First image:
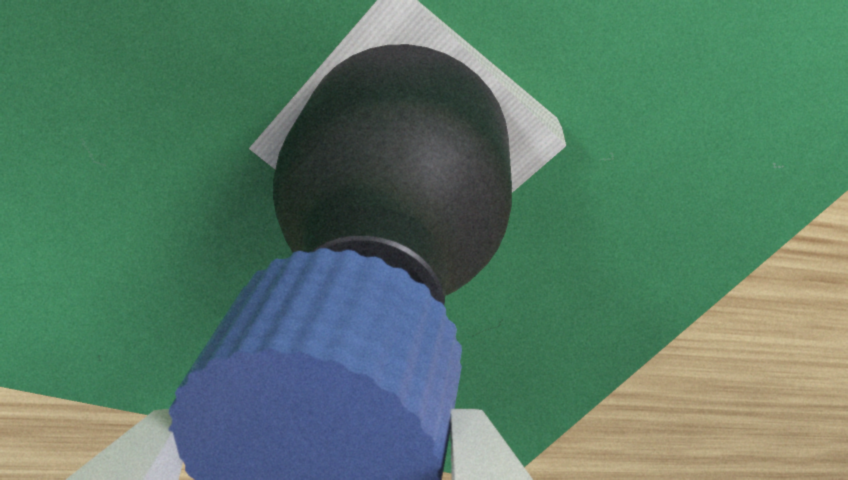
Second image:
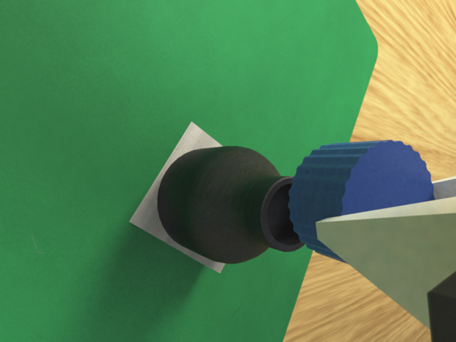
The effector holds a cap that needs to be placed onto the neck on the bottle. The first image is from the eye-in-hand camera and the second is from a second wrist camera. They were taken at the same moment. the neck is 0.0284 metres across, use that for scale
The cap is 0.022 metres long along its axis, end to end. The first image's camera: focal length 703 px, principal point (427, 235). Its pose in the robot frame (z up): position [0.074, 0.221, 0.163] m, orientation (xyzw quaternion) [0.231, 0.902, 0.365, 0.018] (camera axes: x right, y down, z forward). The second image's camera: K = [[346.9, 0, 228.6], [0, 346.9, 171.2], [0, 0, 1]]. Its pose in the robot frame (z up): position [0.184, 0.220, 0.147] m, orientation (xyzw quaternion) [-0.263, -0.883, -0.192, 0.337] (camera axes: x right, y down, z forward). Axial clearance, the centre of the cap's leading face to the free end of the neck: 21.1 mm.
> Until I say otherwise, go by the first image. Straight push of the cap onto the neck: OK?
Not yet. Swing the cap's back end 4.8 deg right, pivoting on its leading end. Shift the cap 2 mm right and 7 mm away from the camera. Then slide it straight on.
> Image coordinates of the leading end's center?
(346, 347)
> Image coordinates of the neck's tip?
(367, 303)
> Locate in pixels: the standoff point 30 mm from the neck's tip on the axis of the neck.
(337, 425)
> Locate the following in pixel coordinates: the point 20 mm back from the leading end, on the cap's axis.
(306, 448)
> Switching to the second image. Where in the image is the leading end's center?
(333, 199)
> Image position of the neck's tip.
(291, 214)
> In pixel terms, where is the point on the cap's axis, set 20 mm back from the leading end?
(387, 206)
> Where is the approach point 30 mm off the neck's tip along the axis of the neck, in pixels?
(359, 225)
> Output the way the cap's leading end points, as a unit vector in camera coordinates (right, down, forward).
[-0.44, -0.03, 0.90]
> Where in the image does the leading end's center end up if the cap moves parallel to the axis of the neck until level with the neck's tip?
(289, 194)
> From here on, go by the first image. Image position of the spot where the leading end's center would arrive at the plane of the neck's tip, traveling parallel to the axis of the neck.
(366, 269)
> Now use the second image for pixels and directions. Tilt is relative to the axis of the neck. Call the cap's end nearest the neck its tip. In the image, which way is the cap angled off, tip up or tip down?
Tip up
